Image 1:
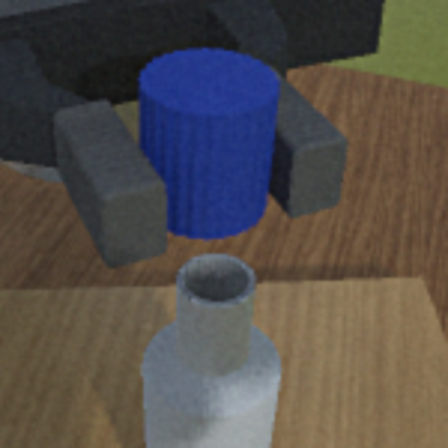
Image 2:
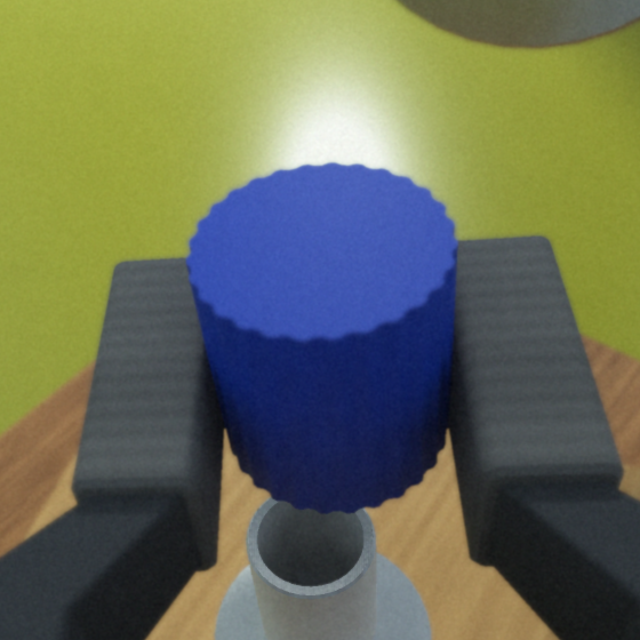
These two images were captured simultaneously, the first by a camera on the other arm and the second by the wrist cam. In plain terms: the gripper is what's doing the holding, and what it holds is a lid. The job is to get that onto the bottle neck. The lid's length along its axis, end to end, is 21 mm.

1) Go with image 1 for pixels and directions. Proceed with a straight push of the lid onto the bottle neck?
Not yet. Move the lid 3 mm right and 2 mm away from the camera. Then guide it straight on.

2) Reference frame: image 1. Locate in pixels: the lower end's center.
(202, 199)

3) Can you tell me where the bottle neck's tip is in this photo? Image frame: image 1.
(216, 278)

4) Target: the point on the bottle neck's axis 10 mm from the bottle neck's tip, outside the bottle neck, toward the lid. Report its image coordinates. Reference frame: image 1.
(218, 234)

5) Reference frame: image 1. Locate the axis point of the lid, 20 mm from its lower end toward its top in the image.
(209, 87)

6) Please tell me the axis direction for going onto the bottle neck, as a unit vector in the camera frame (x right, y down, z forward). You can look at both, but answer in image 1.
[-0.03, 0.76, 0.64]

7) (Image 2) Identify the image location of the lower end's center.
(335, 419)

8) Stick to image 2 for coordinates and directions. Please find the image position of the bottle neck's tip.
(310, 537)

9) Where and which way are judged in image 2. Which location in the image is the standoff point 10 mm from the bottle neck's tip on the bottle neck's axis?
(303, 484)

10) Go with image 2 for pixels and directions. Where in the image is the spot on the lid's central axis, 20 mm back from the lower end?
(319, 255)

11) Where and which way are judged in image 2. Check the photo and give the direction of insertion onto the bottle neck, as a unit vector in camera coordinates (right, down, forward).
[0.13, 0.69, 0.71]

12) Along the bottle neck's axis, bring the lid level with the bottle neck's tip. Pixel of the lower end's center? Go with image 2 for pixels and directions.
(342, 529)

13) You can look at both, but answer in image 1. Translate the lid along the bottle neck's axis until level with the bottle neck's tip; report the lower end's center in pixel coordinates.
(200, 287)
